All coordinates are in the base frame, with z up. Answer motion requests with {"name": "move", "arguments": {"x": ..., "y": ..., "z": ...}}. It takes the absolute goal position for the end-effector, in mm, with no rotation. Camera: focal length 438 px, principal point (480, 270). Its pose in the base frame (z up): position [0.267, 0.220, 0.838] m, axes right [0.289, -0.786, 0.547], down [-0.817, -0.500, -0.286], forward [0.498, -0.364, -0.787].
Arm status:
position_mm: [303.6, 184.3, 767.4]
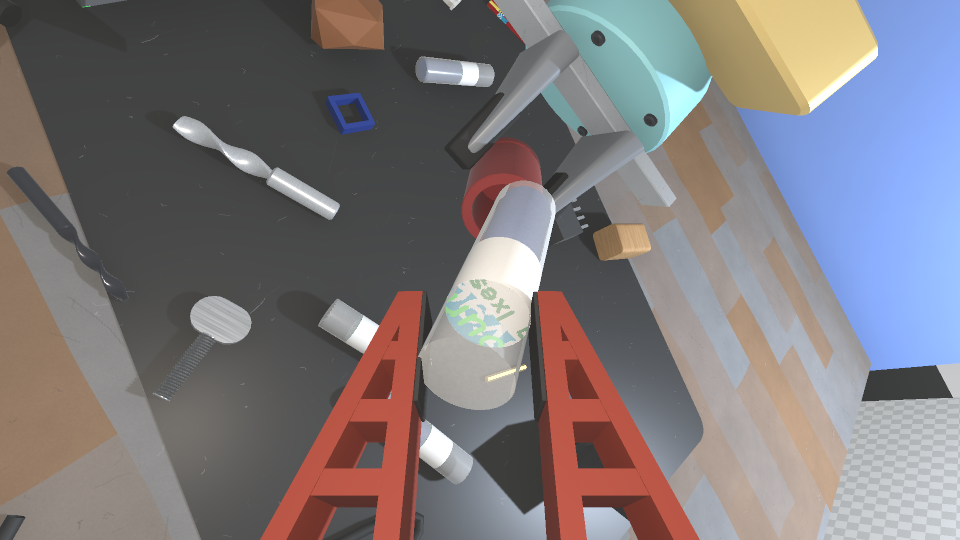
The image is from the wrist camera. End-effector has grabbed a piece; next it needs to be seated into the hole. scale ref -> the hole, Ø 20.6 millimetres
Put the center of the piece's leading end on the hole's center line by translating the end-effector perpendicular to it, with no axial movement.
{"name": "move", "arguments": {"x": 298.2, "y": 183.5, "z": 756.7}}
